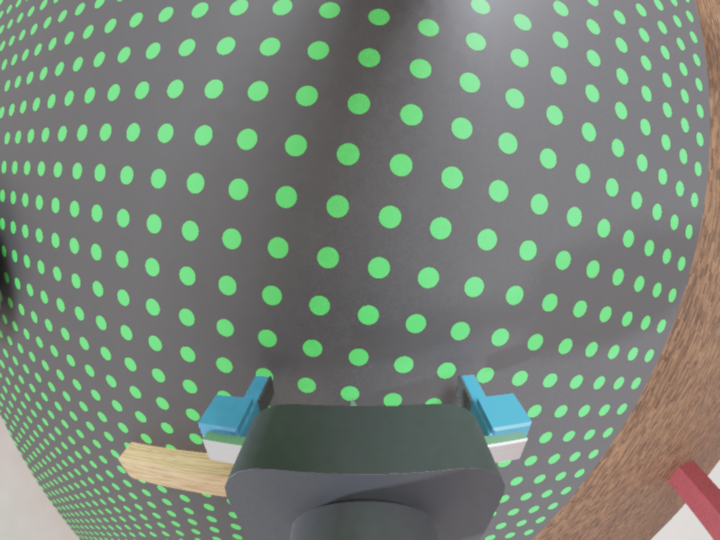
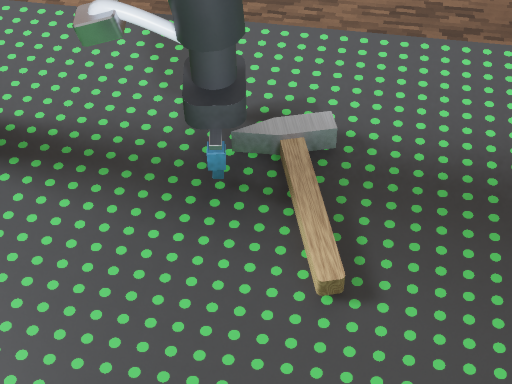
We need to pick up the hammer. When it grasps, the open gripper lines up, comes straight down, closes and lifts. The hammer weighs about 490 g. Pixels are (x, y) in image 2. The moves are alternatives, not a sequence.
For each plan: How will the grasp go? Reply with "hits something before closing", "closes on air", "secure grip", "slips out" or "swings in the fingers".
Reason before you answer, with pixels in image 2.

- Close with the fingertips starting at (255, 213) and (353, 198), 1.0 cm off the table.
Way in: clear.
The fingers overlap it by 0.9 cm from their tips.
Width at the pads: 2.4 cm
Once gripped, the pads press on it head-on.
Weight: about 490 g
Center of mass: (294, 141), 8.4 cm horizontally from the middle of where it's gripped
That's more twist than the pads can resist.
Answer: swings in the fingers

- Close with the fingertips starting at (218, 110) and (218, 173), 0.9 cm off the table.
Way in: clear.
Between the pads: nothing. They close 0.8 cm to the side of it.
Answer: closes on air
